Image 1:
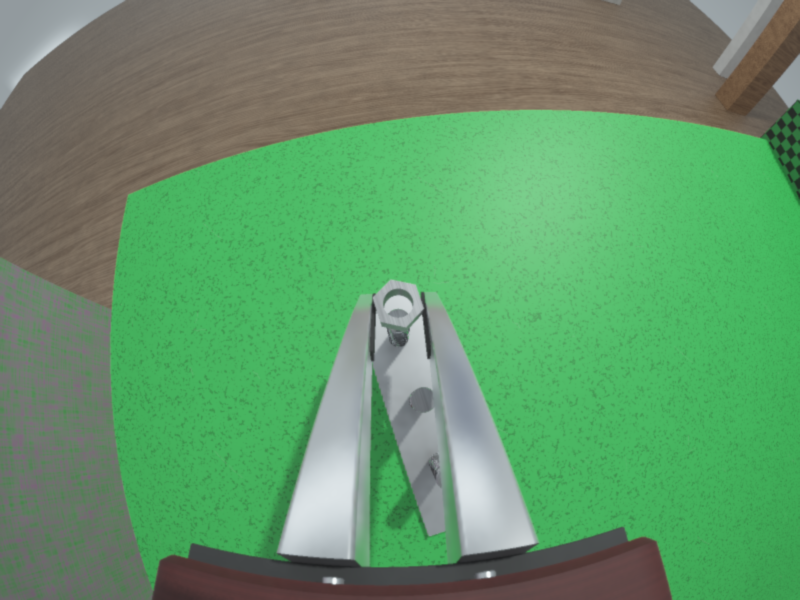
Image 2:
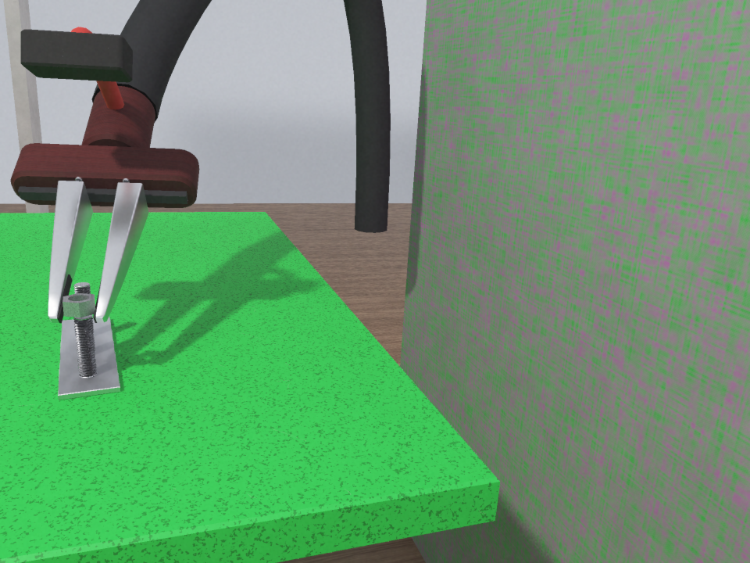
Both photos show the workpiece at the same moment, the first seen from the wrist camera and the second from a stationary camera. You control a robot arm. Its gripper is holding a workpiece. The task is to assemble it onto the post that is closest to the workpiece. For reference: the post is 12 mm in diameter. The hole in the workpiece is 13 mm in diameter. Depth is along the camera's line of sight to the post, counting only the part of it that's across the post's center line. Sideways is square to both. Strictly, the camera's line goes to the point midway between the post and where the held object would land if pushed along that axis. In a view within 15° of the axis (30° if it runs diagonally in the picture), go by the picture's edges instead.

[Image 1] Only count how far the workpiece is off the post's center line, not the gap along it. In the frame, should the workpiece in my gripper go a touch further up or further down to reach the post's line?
down
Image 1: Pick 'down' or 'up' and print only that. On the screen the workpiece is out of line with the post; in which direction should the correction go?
down
